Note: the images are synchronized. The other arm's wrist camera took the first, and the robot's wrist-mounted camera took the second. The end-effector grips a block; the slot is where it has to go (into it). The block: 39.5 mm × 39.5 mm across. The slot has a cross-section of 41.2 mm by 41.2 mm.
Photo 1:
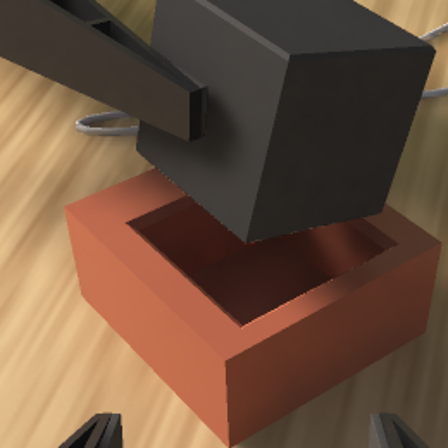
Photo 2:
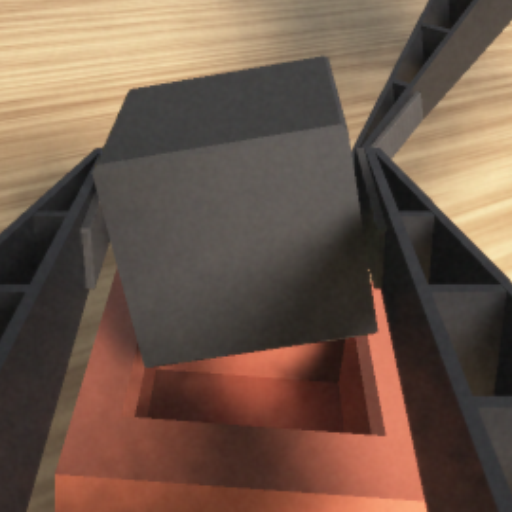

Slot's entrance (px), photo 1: [260, 233]
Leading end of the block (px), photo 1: [259, 185]
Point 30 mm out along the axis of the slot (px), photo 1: [260, 116]
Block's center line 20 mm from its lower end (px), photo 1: [279, 97]
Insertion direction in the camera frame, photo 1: [0.00, 0.66, 0.75]
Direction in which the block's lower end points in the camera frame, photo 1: [-0.22, 0.74, 0.63]
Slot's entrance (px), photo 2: [255, 347]
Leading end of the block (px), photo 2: [260, 292]
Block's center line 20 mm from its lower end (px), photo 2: [241, 196]
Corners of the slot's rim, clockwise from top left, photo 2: [160, 282], [351, 297], [373, 427], [134, 409]
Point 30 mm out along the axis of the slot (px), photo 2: [269, 208]
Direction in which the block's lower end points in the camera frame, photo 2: [0.18, 0.92, 0.36]
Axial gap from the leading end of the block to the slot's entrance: 13 mm
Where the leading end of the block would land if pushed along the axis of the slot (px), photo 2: [254, 349]
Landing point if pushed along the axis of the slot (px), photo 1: [259, 231]
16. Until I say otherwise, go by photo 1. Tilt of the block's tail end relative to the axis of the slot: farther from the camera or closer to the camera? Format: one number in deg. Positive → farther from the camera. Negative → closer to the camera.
9
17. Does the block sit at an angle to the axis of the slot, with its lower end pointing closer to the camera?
Yes
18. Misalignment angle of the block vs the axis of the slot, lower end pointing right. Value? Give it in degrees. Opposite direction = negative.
-13
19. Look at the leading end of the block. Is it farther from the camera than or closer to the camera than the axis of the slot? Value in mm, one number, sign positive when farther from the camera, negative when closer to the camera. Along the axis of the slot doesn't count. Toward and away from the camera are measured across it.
1
